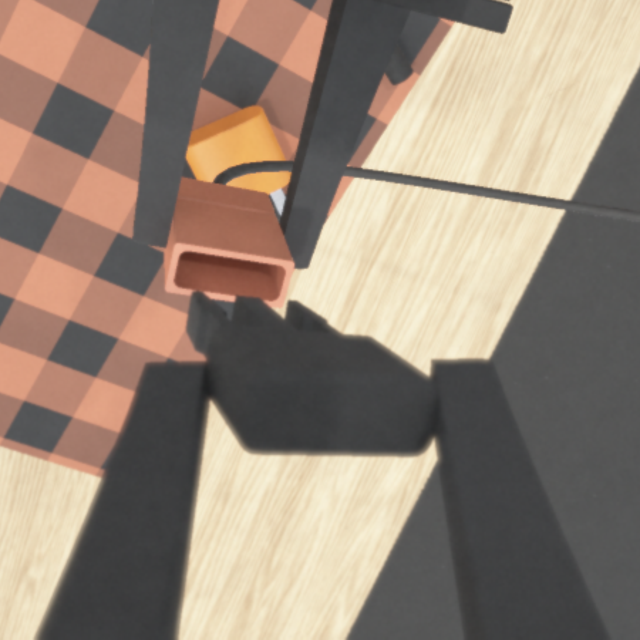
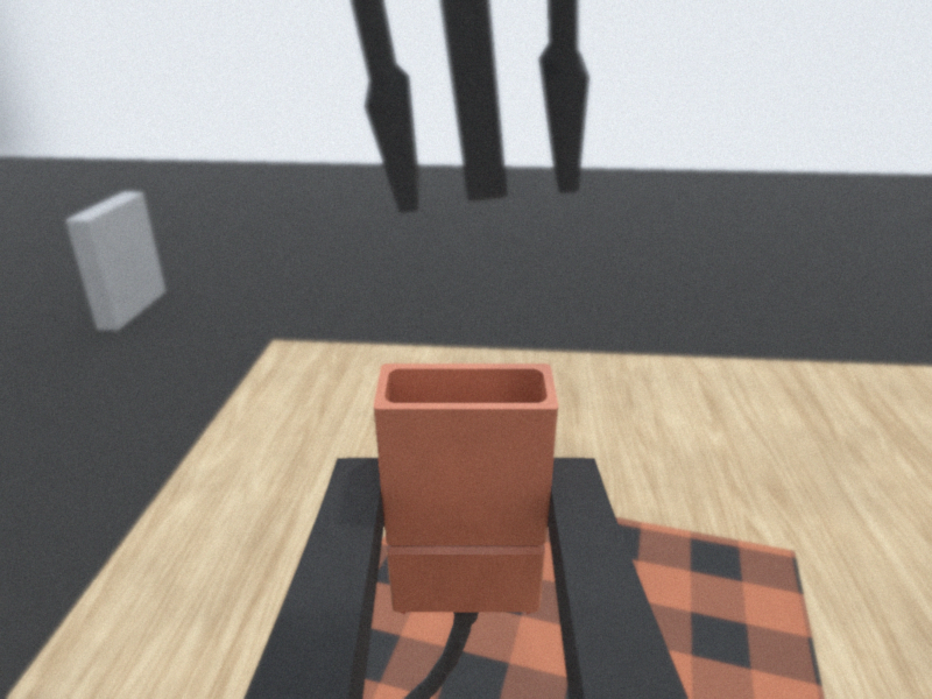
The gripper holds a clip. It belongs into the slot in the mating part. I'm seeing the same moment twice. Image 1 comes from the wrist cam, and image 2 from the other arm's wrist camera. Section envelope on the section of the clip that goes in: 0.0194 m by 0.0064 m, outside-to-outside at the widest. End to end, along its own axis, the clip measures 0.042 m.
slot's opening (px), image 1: (230, 276)
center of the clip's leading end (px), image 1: (243, 315)
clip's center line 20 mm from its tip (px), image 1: (283, 354)
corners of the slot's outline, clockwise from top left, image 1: (180, 249), (287, 266), (278, 302), (172, 286)
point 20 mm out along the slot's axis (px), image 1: (240, 327)
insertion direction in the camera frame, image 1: [-0.19, -0.36, 0.91]
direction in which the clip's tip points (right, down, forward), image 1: [-0.36, -0.15, 0.92]
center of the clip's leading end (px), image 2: (486, 184)
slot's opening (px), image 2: (466, 385)
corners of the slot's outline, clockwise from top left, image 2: (389, 368), (542, 368), (548, 403), (383, 403)
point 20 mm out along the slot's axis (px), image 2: (466, 243)
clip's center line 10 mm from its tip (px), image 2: (475, 86)
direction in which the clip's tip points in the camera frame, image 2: [0.12, 0.69, 0.72]
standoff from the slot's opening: 29.2 mm
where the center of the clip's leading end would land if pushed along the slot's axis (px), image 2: (482, 417)
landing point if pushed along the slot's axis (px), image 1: (227, 242)

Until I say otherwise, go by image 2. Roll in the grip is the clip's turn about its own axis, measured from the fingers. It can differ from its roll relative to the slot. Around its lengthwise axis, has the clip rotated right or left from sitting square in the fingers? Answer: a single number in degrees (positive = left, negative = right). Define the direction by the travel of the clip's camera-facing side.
11

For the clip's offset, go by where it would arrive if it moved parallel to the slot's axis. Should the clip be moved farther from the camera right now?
Yes

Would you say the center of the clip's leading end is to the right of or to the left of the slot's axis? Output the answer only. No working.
right

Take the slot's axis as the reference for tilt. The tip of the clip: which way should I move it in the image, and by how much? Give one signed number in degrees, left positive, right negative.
7°

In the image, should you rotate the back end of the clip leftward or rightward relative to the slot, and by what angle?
Rightward, 7°

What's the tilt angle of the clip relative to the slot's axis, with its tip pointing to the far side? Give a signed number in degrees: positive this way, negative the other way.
14

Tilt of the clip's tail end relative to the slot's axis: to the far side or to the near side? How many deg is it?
14 degrees to the near side

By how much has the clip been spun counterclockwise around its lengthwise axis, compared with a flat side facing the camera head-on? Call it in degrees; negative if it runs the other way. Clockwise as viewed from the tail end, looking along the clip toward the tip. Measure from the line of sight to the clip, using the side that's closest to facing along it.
-1

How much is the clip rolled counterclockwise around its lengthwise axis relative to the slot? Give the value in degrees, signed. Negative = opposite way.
1

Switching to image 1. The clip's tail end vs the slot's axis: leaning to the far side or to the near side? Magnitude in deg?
10 degrees to the near side

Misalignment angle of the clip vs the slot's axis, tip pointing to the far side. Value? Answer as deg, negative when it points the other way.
10

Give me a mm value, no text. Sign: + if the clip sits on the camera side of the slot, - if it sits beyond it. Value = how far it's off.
7.2
